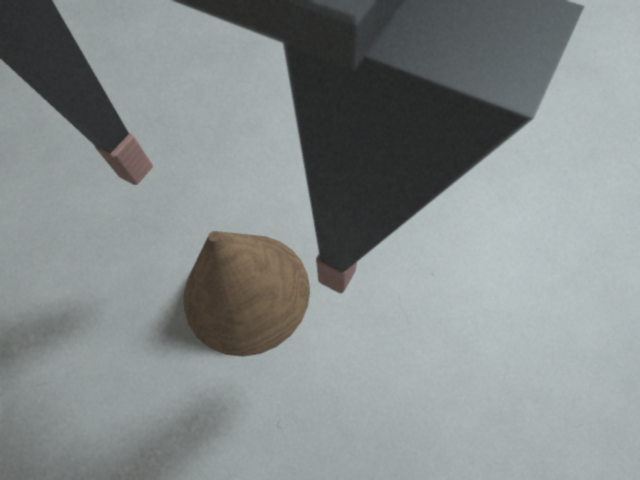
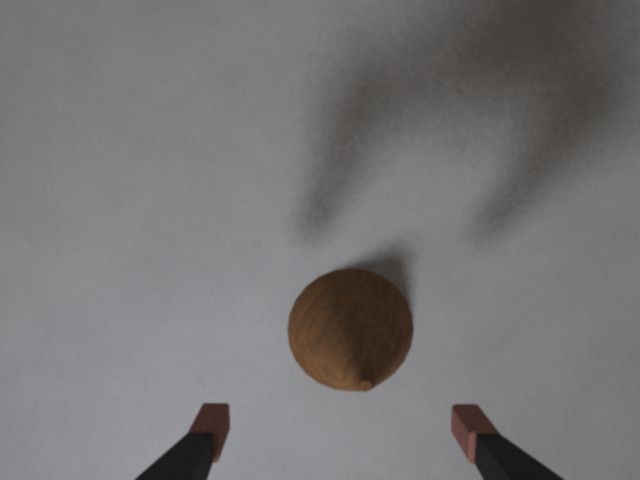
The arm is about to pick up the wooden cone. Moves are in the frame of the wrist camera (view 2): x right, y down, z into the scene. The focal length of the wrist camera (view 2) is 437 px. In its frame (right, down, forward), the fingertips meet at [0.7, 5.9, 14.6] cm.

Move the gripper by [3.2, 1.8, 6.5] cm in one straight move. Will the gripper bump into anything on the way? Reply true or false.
false

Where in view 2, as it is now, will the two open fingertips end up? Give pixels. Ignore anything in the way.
[323, 401] and [476, 401]

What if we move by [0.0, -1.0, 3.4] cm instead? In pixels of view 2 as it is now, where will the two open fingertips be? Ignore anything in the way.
[247, 359] and [426, 360]

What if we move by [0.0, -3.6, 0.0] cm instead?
[230, 310] and [450, 312]

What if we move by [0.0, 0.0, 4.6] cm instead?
[251, 374] and [419, 375]

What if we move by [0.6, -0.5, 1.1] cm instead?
[254, 391] and [459, 392]
